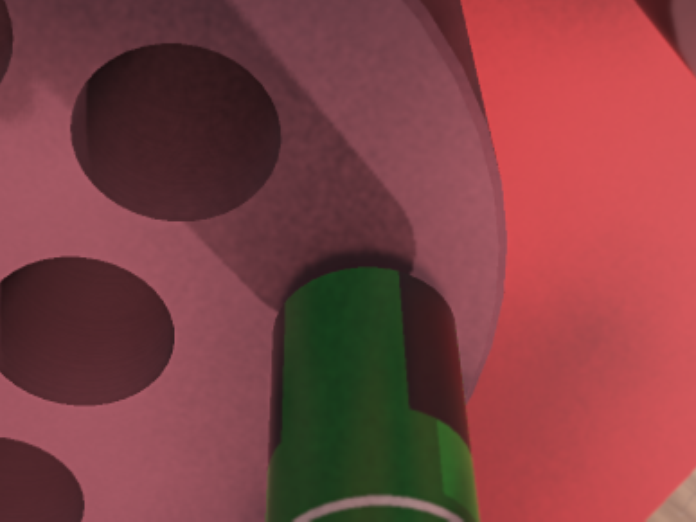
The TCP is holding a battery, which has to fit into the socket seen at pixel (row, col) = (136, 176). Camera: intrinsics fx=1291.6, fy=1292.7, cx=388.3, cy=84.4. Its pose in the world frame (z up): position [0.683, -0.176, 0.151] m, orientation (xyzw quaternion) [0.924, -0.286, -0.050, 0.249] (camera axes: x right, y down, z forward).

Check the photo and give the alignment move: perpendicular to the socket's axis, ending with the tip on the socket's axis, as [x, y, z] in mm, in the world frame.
[-3.7, 26.3, 0.0]

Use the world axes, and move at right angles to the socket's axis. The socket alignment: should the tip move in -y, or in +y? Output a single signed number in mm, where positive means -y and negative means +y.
-26.3

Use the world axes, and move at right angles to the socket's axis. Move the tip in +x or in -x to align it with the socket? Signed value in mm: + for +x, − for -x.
-3.7

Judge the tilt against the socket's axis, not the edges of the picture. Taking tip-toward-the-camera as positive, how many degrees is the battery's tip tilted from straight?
5.1 degrees

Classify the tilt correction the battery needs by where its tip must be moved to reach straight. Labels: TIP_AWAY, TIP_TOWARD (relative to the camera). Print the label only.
TIP_AWAY

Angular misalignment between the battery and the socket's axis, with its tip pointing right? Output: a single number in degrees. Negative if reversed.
-0.2

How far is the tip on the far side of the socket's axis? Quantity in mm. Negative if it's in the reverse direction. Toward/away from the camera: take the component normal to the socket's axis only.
18.4

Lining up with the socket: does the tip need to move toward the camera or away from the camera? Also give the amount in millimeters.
18.4 mm toward

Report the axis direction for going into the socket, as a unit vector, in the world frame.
[0.00, 0.00, -1.00]
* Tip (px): [364, 332]
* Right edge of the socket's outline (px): [281, 140]
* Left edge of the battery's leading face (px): [272, 330]
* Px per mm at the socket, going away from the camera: 8.9
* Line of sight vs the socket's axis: 32.1°
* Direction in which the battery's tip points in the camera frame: [-0.05, -0.57, 0.82]

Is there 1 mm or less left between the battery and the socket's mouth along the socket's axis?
No
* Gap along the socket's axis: 6.0 mm
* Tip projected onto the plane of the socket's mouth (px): [362, 294]
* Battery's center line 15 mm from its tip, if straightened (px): [370, 442]
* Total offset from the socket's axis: 26.6 mm
